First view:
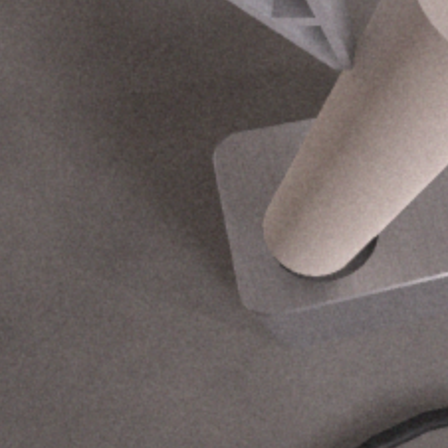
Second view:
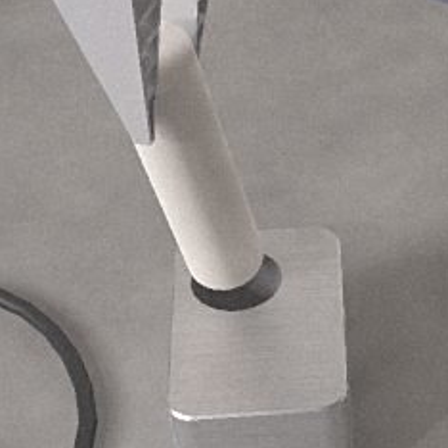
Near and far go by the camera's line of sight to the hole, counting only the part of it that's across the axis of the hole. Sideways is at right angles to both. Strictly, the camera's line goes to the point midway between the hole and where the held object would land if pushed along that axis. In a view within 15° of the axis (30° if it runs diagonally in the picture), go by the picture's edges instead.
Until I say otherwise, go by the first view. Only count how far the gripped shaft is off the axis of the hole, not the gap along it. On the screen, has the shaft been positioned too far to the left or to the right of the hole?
It has been positioned too far to the left.
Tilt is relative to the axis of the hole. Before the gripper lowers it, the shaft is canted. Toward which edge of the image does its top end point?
Right
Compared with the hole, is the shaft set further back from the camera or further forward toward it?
Further forward
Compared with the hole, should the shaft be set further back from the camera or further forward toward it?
Further back
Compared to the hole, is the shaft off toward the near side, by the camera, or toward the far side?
Toward the near side, 2.4 mm.
